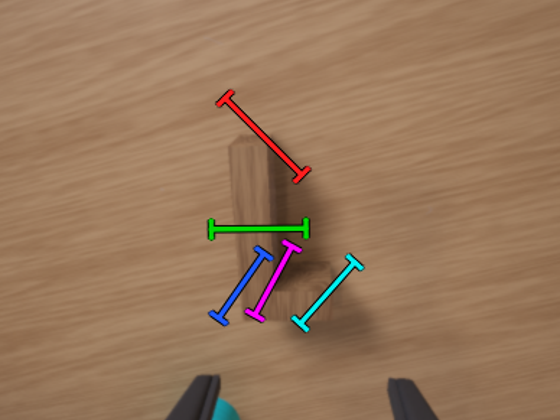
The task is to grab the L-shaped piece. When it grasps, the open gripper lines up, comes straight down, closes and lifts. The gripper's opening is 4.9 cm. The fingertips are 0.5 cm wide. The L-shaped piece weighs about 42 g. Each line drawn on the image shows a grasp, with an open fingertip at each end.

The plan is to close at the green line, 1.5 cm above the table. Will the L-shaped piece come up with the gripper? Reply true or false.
true
